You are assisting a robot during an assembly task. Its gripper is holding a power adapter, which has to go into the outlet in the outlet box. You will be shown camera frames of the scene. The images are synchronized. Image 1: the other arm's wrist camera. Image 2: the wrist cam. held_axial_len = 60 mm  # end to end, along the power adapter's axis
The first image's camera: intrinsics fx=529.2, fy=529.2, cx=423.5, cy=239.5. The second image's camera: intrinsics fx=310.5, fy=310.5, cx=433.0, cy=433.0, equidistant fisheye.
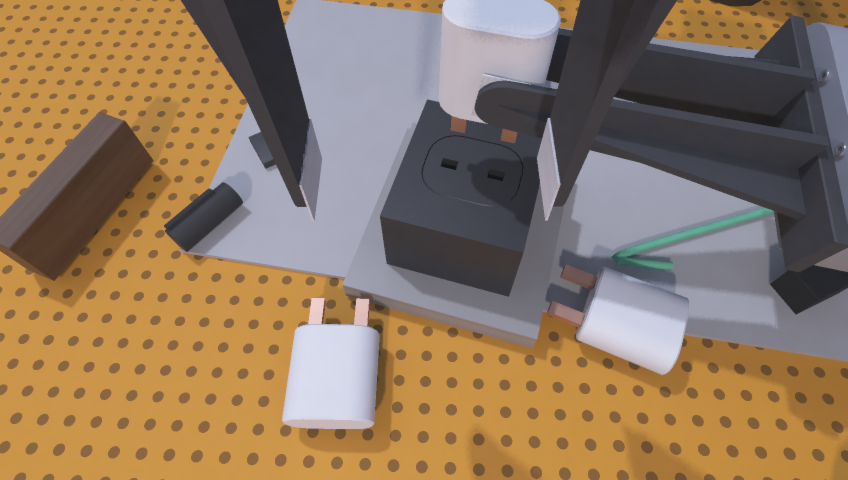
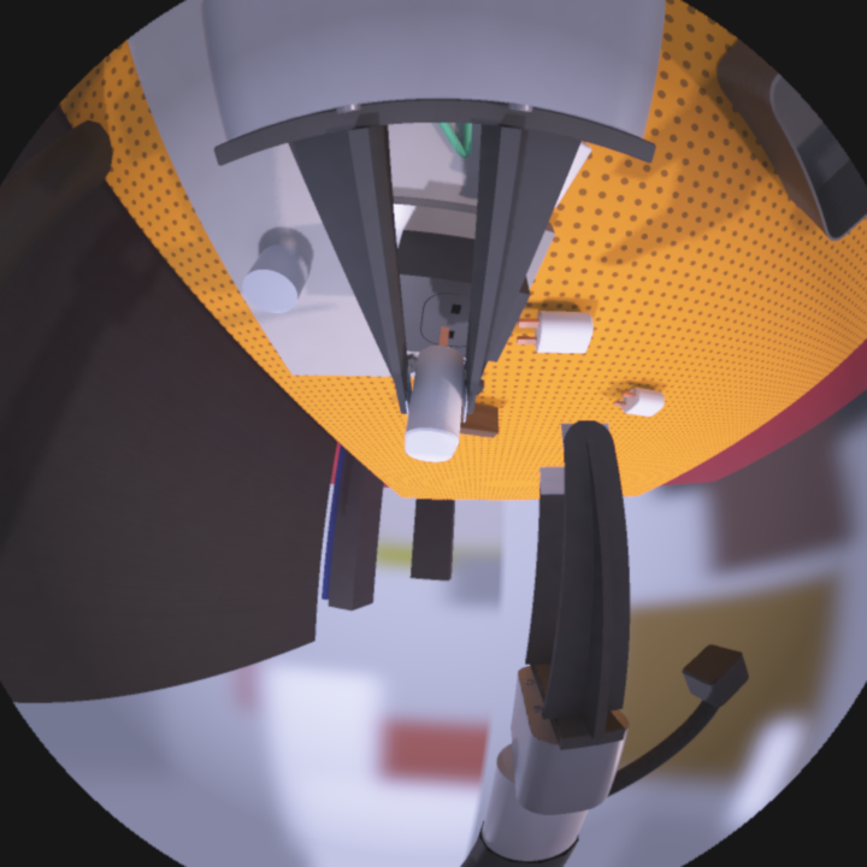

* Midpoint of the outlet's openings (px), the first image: (472, 169)
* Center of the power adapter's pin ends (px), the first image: (483, 134)
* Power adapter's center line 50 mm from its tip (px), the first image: (497, 34)
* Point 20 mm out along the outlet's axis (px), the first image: (476, 140)
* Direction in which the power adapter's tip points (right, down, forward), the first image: [-0.01, 0.53, 0.85]
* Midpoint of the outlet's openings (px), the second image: (452, 322)
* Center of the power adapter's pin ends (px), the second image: (442, 343)
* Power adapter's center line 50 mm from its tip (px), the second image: (432, 428)
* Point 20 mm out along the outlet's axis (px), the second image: (451, 349)
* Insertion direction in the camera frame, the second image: [0.06, -0.92, 0.38]
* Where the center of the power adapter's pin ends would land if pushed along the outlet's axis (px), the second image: (443, 318)
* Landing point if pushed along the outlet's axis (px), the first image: (479, 161)

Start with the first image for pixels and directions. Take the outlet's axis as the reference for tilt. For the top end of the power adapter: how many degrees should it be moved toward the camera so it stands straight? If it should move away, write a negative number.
+2.6°

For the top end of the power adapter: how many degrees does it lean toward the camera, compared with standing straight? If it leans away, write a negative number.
-2.6°

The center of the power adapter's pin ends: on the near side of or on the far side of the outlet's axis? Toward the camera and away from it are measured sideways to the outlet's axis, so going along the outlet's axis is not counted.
Far side

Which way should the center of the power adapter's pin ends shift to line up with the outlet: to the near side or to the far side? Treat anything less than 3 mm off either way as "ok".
Near side

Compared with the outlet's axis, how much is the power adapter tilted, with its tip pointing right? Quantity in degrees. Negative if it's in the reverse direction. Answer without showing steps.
-0.3

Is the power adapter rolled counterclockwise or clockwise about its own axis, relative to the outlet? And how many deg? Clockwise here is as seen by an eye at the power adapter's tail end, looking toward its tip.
Counterclockwise, 1.7°

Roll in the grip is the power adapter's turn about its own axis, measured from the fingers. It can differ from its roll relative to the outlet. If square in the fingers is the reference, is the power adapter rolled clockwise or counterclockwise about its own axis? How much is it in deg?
Clockwise, 5.5°

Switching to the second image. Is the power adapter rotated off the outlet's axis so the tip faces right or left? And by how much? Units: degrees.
Right, 2.6°

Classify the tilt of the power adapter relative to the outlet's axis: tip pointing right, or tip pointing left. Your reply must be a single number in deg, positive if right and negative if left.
2.6
